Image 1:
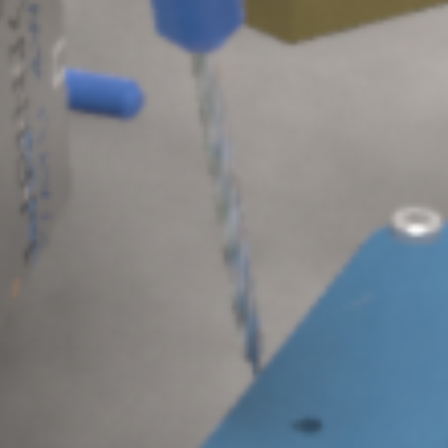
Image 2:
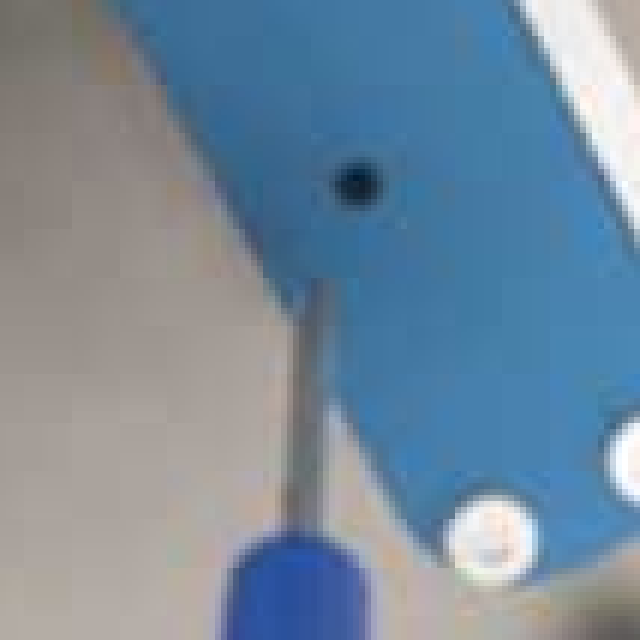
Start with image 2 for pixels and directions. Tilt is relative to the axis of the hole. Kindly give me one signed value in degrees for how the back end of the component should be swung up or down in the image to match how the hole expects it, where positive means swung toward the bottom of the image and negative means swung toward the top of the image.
-11°
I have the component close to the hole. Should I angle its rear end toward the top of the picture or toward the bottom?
Top
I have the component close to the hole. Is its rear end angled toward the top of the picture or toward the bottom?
Bottom
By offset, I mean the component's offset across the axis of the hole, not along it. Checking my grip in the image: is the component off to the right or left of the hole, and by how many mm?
Left, 3 mm
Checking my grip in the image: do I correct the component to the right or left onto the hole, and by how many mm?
Right, 3 mm
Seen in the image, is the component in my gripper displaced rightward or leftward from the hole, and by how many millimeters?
Leftward, 3 mm
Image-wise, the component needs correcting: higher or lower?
Higher
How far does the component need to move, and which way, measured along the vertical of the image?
5 mm toward the top
